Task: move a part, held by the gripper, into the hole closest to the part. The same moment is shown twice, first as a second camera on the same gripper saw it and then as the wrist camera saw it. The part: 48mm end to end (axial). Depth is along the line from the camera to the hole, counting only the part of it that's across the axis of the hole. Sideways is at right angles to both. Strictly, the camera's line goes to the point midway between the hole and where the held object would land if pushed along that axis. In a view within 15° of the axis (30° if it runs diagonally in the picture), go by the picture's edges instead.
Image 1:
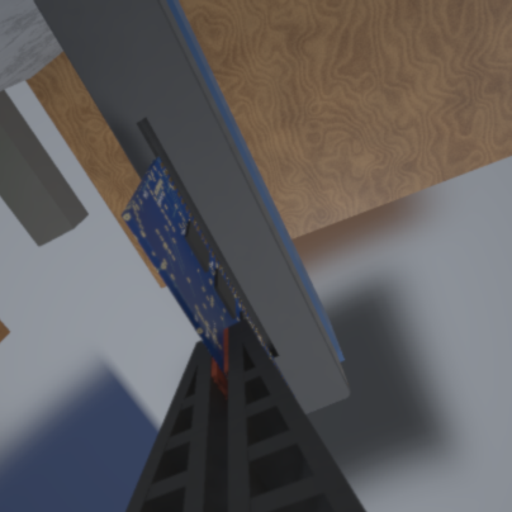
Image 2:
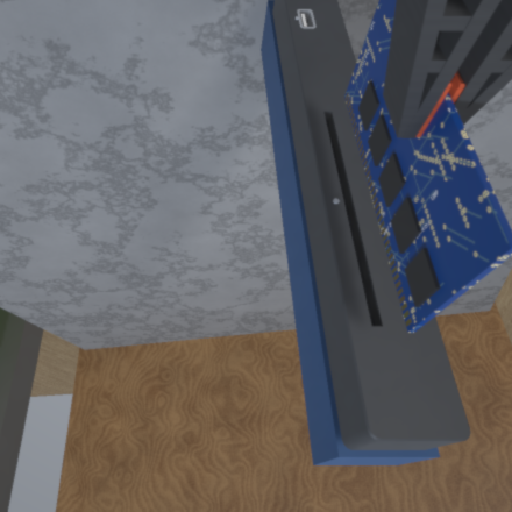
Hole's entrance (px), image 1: (217, 254)
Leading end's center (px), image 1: (234, 294)
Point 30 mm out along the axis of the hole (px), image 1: (216, 295)
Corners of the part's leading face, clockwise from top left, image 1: (157, 166), (163, 163), (292, 392), (288, 393)
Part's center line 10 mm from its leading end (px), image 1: (234, 309)
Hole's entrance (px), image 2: (348, 201)
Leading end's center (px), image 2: (372, 193)
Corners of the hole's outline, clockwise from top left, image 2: (323, 111), (331, 111), (382, 324), (371, 324)
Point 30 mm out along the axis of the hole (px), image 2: (375, 147)
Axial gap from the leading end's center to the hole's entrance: 17 mm
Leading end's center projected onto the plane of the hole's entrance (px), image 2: (357, 220)
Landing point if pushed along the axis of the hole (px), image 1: (233, 272)

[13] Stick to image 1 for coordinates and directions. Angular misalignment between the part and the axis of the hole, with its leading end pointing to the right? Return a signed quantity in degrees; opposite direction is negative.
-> 0

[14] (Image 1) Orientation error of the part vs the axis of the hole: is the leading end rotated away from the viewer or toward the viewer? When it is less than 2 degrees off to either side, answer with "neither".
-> neither

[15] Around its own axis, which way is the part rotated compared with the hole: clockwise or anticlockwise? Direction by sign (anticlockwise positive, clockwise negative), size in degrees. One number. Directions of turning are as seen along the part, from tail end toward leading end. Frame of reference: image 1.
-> 0

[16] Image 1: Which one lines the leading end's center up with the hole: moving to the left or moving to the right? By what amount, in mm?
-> 5 mm left

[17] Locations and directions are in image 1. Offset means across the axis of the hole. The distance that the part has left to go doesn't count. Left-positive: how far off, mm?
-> -5 mm

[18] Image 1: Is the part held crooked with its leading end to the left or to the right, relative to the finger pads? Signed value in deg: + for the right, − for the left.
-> 0

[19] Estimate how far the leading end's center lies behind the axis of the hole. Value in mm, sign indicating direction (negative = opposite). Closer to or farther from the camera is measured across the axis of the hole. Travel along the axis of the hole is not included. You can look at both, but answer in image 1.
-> 6

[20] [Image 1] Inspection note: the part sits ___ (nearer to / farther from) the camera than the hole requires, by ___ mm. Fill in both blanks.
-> Farther from, 6 mm

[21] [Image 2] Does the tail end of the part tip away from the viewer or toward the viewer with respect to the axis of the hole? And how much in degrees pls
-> 0 degrees

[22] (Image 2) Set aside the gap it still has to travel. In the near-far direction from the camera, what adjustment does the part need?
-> Move it farther from the camera.

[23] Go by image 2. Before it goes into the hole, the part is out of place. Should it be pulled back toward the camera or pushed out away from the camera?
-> Pushed out
